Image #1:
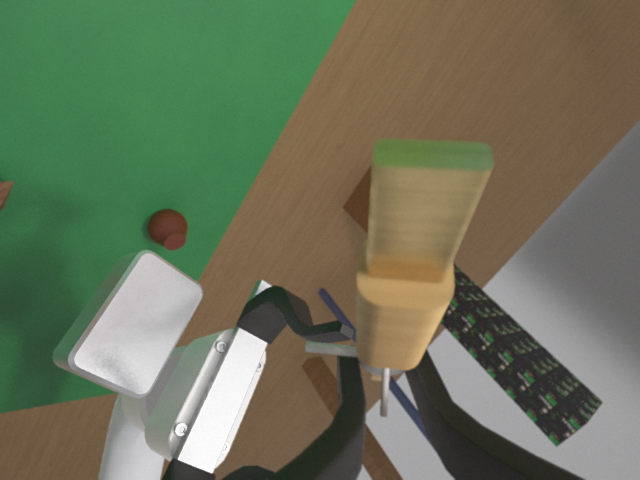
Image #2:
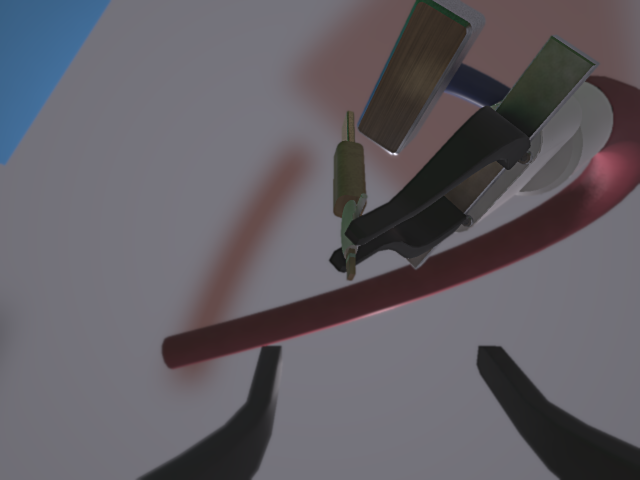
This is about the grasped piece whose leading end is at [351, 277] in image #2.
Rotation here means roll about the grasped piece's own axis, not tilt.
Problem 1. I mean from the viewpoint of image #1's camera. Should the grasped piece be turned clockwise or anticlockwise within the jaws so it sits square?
anticlockwise

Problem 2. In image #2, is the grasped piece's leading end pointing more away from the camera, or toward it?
toward
